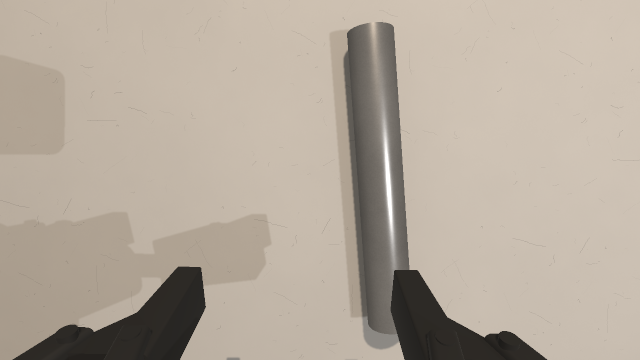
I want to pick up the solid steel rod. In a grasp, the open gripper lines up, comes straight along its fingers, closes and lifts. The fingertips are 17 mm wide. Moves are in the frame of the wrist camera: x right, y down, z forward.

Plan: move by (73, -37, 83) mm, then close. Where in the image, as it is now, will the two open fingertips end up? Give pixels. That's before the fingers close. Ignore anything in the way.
(377, 178) and (485, 180)

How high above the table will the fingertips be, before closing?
15 mm

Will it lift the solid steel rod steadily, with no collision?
No.

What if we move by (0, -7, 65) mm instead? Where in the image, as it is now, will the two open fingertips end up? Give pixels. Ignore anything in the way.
(246, 235) and (365, 236)

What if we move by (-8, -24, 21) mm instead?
(201, 211) and (360, 213)

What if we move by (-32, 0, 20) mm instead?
(139, 272) and (300, 274)

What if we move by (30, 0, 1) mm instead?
(292, 287) and (479, 290)

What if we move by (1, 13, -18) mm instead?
(183, 353) and (408, 356)

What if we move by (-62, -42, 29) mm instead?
(80, 168) and (230, 170)

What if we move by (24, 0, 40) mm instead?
(286, 259) and (425, 262)

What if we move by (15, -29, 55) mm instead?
(271, 194) and (398, 196)
